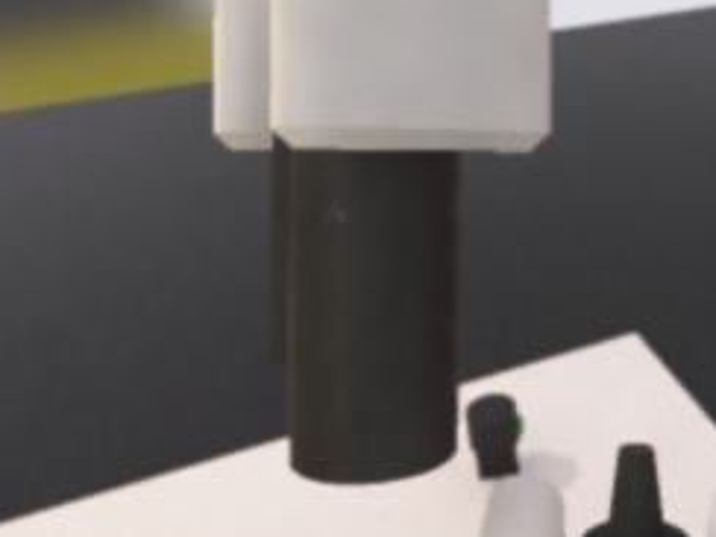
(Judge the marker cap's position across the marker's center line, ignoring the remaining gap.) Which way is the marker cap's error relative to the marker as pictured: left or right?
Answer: Left
